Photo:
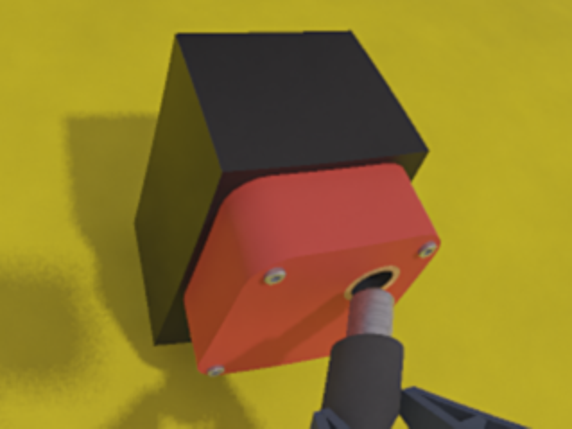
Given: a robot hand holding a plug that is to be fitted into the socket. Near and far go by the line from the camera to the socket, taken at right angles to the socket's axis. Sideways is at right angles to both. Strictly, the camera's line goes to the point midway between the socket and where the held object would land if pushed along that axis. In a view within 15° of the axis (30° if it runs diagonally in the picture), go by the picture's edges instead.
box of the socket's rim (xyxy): [350, 270, 393, 296]
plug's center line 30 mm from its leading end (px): (357, 421)
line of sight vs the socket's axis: 67°
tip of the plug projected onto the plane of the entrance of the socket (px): (365, 279)

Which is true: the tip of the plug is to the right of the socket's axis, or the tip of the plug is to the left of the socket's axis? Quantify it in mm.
left, 1.0 mm

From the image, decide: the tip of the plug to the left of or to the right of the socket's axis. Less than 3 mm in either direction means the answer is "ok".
ok
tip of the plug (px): (372, 296)

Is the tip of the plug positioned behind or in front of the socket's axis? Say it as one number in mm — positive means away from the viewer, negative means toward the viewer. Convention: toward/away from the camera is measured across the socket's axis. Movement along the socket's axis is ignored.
-3.8

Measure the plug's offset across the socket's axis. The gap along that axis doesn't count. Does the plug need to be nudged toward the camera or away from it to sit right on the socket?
Away from it
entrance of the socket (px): (372, 283)
